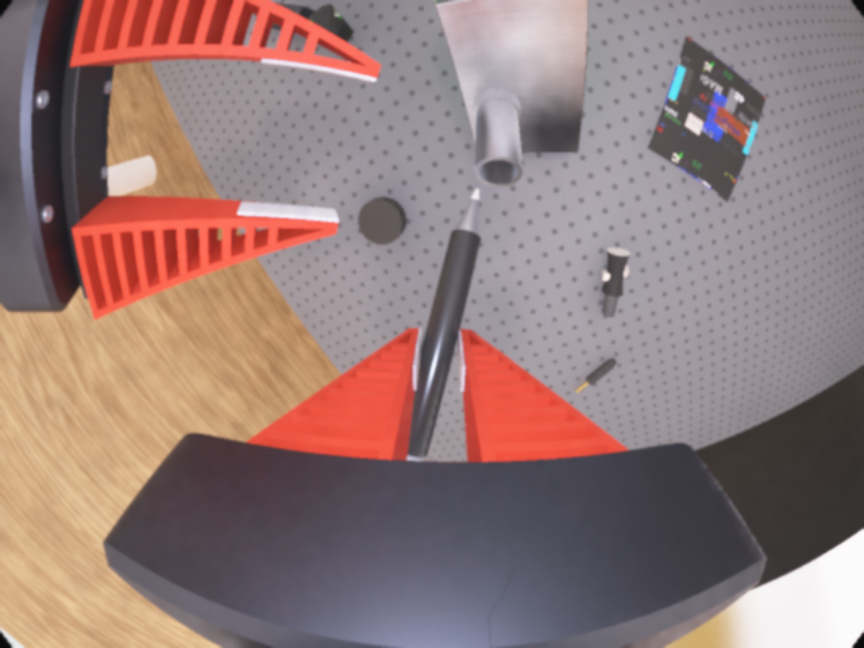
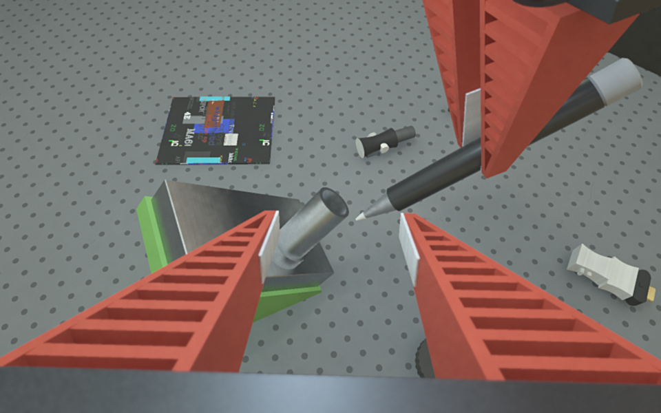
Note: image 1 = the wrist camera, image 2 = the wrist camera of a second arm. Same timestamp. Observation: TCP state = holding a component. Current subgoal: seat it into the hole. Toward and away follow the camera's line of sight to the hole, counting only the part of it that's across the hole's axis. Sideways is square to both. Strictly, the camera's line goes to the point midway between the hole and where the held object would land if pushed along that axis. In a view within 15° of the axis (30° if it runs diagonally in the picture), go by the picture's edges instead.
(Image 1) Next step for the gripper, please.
Tilt the component's rear end 10° to the right and 6° nearer to the camera, pivoting on its leading end. Shift the component 11 mm to the right and 14 mm nearer to the camera. Then guide it straight in.
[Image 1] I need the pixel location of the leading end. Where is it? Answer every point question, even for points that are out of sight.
(477, 189)
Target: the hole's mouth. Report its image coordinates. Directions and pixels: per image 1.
(498, 172)
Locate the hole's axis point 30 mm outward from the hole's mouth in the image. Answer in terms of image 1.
(499, 223)
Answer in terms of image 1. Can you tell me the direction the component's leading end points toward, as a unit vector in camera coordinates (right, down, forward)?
[0.25, -0.96, 0.11]
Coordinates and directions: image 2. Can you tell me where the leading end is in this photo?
(356, 219)
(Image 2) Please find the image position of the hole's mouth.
(334, 202)
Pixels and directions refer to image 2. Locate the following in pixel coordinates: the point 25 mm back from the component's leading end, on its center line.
(390, 201)
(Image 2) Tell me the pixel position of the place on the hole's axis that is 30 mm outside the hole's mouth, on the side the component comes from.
(368, 169)
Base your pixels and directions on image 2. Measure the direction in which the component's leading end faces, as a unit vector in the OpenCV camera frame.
[-0.75, 0.44, 0.49]
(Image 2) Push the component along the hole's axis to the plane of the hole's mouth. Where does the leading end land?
(356, 219)
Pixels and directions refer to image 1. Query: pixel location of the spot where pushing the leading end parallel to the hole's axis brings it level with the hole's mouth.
(477, 189)
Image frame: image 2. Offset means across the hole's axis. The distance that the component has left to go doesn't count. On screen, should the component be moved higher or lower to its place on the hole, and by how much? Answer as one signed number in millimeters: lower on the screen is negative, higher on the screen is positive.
+17 mm
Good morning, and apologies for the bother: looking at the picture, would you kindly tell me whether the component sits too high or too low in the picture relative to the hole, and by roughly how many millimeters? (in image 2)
Too low, by 17 mm
